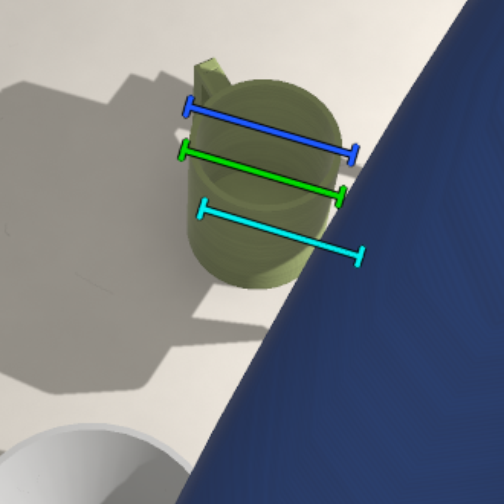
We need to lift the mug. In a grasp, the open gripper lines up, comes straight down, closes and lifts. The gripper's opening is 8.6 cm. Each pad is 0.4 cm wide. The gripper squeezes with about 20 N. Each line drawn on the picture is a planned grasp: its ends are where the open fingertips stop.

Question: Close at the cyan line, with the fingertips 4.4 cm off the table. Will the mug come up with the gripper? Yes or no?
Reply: No
